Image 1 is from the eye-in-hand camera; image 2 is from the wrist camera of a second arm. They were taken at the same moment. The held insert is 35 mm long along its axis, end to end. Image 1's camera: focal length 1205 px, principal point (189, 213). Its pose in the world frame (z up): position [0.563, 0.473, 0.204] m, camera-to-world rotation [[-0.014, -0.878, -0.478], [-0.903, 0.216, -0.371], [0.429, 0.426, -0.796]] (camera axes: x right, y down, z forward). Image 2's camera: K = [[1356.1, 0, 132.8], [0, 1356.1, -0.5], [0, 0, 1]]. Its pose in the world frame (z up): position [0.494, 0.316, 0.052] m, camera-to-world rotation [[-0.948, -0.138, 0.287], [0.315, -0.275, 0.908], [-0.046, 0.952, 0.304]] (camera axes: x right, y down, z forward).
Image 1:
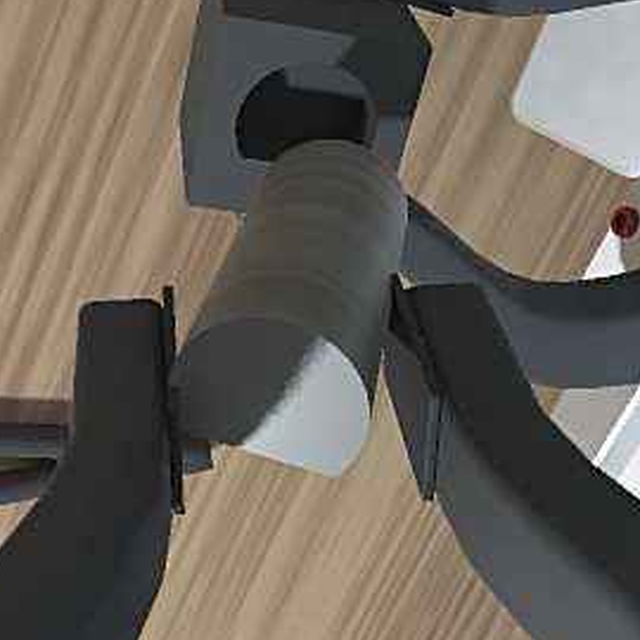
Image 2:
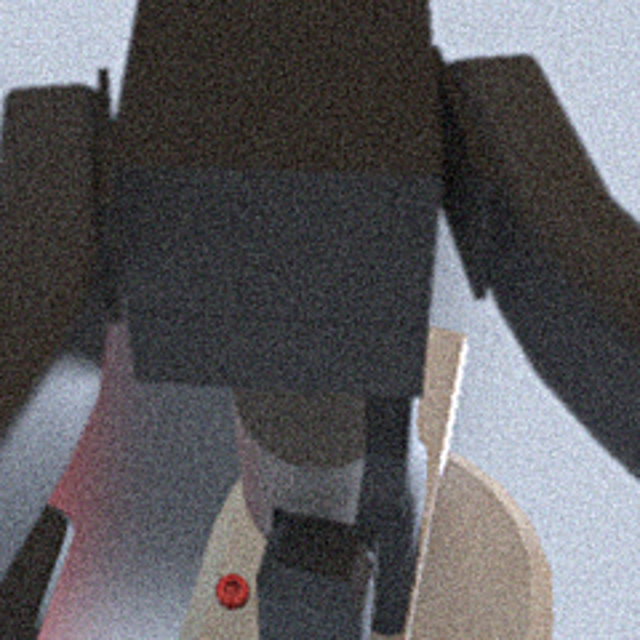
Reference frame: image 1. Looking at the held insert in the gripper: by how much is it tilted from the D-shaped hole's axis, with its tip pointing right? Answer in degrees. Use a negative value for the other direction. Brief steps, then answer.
Tip at (331, 209)
30 mm back along its center line: (278, 371)
If it were straight, that would be at (389, 401)
The difference has a component of 97.6 px left
At about 13.46 px/mm, that's 97.6 / 13.46 = 7.3 mm
Its rear end leans asin(7.3 / 30) = 14° that way, so its tip points right
So: +14
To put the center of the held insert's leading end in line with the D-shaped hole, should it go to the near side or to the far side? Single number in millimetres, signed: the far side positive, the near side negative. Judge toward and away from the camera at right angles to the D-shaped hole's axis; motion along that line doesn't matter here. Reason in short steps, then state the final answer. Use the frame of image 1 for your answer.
Image 1: tip at (331, 209), D-shaped hole at (306, 129)
Image 2: tip at (316, 382), D-shaped hole at (282, 276)
Let g be the gap along the axis, d the offset away from image 1's camera, and s the offset to the right in image 1
s ≈ 0.1 mm
In image 1 it looks 8.2 mm out along the axis: 0.44 g + 0.9 d = 8.2
In image 2 it looks 8.9 mm out along the axis: 0.63 g + 0.4 d + 0.67 s = 8.9
Solving: g = 11.9 mm, d = 3.3 mm
So: -3.3
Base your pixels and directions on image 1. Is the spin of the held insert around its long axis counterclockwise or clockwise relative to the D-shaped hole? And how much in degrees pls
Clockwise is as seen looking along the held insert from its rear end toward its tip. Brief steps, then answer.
Across its tip, its midline runs from (259, 190) to (405, 229)
Matched to the D-shaped hole, that would run from (259, 190) to (405, 229)
So it's rolled about 0°
So: 0°
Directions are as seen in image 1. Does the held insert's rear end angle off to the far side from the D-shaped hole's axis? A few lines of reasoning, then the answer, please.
Tip at (331, 209)
30 mm back along its center line: (278, 371)
If it were straight, that would be at (389, 401)
The difference has a component of 48.4 px to the near side
At about 10.78 px/mm, that's 48.4 / 10.78 = 4.5 mm
Its rear end leans asin(4.5 / 30) = 9° that way, so its tip points to the far side
So: no
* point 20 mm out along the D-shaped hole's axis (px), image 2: (284, 417)
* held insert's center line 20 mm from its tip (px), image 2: (312, 448)
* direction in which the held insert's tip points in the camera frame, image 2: [-0.10, -0.55, -0.83]
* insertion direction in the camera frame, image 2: [-0.08, -0.77, -0.64]
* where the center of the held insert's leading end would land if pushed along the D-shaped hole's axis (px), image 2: (316, 294)
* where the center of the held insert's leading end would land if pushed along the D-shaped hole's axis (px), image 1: (315, 155)
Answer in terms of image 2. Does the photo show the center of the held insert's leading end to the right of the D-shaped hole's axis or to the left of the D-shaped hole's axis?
right
